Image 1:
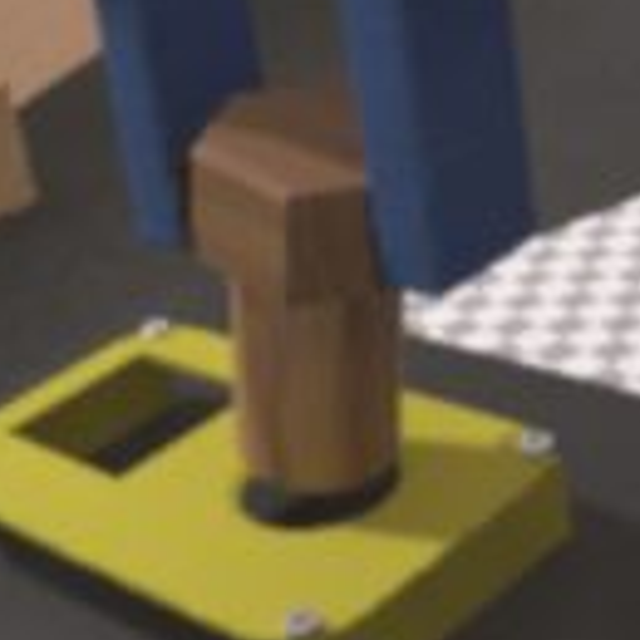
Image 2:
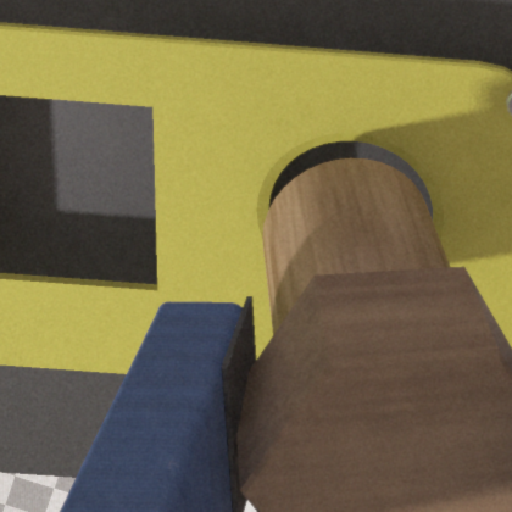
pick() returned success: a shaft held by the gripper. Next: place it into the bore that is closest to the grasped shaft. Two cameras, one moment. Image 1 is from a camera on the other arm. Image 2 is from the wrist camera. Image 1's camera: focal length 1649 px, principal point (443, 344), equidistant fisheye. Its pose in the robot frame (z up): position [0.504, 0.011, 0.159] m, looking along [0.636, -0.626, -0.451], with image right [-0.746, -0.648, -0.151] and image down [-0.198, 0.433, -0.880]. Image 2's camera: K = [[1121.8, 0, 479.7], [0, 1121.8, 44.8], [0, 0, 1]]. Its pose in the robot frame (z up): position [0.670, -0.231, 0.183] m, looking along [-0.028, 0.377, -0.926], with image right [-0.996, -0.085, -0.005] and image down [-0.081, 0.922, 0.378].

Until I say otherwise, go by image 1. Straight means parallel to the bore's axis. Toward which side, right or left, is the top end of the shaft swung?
right
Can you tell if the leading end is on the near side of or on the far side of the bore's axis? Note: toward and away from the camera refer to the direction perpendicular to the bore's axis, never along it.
Far side
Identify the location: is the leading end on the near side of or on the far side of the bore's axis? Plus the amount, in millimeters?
1.0 mm to the far side
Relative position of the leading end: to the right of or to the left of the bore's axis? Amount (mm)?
0.8 mm right
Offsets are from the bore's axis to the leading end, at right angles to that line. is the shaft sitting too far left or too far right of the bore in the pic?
too far right
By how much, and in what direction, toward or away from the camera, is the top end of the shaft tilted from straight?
10° toward the camera
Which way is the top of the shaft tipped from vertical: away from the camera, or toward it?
toward
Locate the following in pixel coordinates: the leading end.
(317, 448)
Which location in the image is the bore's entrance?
(318, 479)
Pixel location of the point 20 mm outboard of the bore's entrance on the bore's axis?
(294, 371)
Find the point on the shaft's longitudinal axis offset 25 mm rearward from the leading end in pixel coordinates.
(318, 319)
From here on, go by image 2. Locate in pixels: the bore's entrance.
(350, 217)
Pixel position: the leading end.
(345, 226)
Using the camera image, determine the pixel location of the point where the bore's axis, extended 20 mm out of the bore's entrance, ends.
(335, 287)
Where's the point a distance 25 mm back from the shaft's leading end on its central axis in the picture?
(368, 316)
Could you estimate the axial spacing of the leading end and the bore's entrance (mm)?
5.2
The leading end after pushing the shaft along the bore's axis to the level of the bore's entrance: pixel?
(349, 210)
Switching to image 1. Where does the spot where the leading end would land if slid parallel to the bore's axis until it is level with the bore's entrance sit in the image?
(323, 475)
